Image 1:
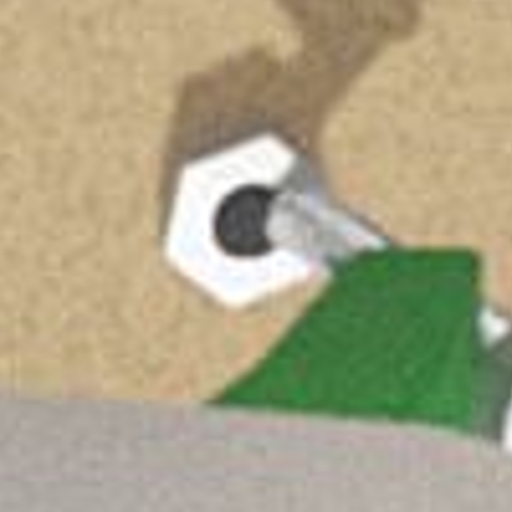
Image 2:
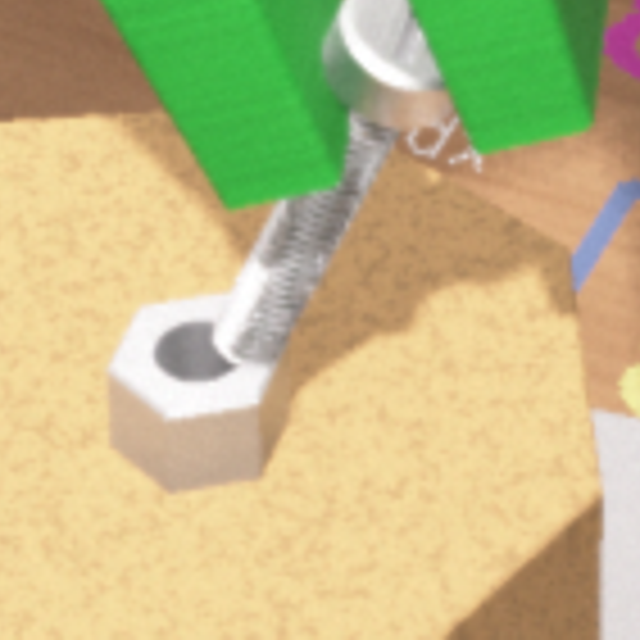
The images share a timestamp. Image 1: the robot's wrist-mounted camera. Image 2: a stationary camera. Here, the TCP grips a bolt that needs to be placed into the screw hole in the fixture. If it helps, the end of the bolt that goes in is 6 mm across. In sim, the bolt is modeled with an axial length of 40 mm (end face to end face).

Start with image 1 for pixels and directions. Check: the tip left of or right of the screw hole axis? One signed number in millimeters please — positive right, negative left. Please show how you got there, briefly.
Tip at (299, 216), screw hole at (251, 221)
Gap along the axis ≈ 1.1 mm
Pushed straight in, it lands at (297, 212)
Its miss has a component of 47.0 px right
Scale that way ≈ 12.43 px/mm
Offset = 47.0 / 12.43 = 3.8 mm
So: 3.8
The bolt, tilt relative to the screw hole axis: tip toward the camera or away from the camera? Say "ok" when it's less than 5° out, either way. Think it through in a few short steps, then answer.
Tip at (299, 216)
30 mm back along its center line: (499, 358)
If it were straight, that would be at (358, 363)
The difference has a component of 68.5 px away from the camera
At about 13.12 px/mm, that's 68.5 / 13.12 = 5.2 mm
Its rear end leans asin(5.2 / 30) = 10° that way, so its tip points toward the camera
So: Toward
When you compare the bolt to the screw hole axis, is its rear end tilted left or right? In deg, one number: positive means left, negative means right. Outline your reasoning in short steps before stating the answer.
Tip at (299, 216)
30 mm back along its center line: (499, 358)
If it were straight, that would be at (358, 363)
The difference has a component of 136.3 px right
At about 14.56 px/mm, that's 136.3 / 14.56 = 9.4 mm
Its rear end leans asin(9.4 / 30) = 18° that way, so its tip points left
So: -18
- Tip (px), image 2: (245, 340)
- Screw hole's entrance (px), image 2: (198, 351)
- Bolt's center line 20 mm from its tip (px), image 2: (327, 189)
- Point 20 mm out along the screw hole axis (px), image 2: (191, 172)
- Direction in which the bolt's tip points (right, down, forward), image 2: [-0.41, 0.68, 0.60]
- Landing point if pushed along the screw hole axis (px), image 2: (246, 350)
